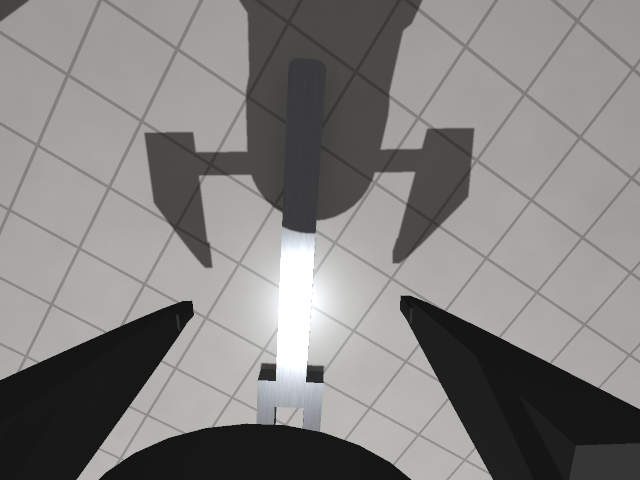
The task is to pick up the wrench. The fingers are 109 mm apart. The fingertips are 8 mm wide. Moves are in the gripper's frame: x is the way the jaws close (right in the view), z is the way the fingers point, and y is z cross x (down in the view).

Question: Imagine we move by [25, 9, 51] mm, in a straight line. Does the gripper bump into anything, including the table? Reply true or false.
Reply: true

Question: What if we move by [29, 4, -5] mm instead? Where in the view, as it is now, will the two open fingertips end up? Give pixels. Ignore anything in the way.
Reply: [247, 318] and [458, 313]

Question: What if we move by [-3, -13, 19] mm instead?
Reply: [199, 272] and [385, 268]

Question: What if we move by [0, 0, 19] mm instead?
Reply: [206, 293] and [389, 289]
